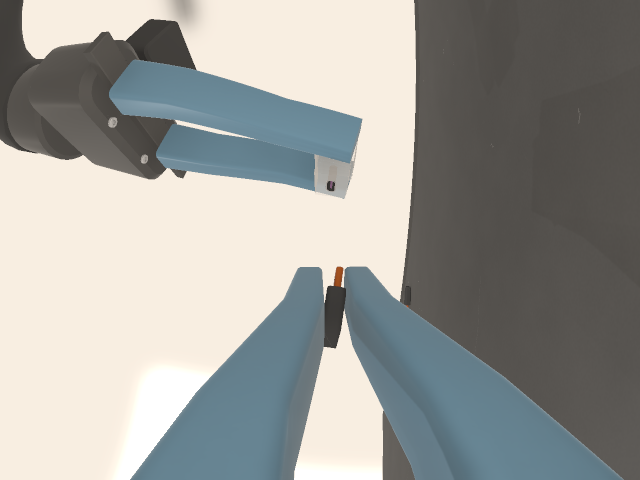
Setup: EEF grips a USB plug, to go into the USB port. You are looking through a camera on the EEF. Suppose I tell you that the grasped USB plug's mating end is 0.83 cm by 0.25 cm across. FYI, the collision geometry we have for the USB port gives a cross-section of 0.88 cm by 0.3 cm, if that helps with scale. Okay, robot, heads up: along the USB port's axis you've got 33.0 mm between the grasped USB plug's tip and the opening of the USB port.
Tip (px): [339, 269]
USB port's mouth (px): [330, 186]
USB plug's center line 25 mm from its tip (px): [329, 340]
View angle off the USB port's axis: 63 degrees
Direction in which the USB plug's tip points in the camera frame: [0.15, -0.94, 0.29]
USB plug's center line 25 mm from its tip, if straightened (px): [329, 340]
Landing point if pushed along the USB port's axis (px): [350, 185]
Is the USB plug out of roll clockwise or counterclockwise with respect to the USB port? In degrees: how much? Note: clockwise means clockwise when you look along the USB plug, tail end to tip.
0 degrees
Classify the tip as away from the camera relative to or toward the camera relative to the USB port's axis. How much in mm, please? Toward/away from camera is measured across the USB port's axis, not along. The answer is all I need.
Toward, 3 mm
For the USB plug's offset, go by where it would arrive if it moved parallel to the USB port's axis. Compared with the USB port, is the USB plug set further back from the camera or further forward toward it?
Further forward
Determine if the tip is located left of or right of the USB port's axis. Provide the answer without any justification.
Right
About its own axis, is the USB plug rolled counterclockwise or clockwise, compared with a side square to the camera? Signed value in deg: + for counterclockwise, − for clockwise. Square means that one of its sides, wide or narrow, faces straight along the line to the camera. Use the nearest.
-2
